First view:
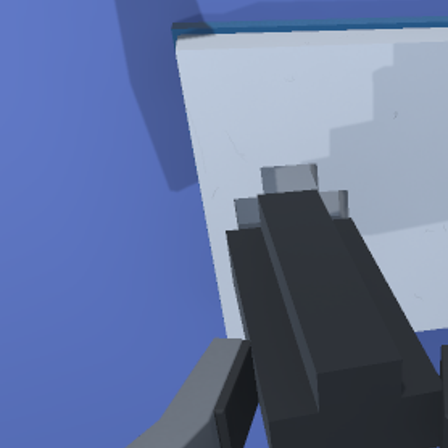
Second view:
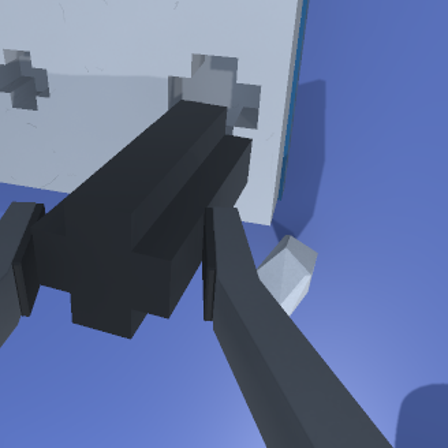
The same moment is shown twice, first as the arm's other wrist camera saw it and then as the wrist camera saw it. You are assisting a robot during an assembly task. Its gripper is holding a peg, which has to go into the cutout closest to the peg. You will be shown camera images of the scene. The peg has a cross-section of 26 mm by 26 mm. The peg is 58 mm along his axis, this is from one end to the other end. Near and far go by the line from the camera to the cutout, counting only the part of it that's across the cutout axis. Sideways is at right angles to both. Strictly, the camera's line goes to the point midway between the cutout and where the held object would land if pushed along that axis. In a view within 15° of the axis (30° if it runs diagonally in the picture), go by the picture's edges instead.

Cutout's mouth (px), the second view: (212, 102)
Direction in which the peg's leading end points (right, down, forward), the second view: [0.33, -0.47, 0.82]
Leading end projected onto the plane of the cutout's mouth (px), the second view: (221, 116)
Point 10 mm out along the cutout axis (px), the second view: (204, 115)
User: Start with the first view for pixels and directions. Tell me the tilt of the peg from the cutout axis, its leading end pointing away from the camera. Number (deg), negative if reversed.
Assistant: -4
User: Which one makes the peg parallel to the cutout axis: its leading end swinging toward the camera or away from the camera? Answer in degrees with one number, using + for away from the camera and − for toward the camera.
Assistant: 4
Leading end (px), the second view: (200, 152)
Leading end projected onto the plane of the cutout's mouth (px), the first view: (281, 206)
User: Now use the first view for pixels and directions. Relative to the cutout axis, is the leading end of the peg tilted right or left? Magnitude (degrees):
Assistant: Left, 3°
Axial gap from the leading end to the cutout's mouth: 25 mm
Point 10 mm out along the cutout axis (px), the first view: (298, 236)
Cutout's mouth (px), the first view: (294, 220)
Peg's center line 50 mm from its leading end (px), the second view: (118, 250)
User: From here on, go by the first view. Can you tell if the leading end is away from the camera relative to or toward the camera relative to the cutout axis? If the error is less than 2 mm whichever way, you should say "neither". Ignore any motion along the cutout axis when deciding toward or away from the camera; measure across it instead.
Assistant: Toward
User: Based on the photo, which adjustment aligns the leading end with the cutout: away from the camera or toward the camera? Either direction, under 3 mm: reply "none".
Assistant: Away
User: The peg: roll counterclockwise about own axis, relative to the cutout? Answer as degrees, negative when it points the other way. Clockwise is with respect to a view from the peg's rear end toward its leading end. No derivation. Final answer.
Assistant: -1
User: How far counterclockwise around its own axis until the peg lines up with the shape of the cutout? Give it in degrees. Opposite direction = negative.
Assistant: 1
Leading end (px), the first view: (292, 249)
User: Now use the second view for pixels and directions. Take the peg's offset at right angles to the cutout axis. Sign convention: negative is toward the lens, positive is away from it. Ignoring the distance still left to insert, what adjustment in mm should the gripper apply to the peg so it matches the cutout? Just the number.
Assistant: -2
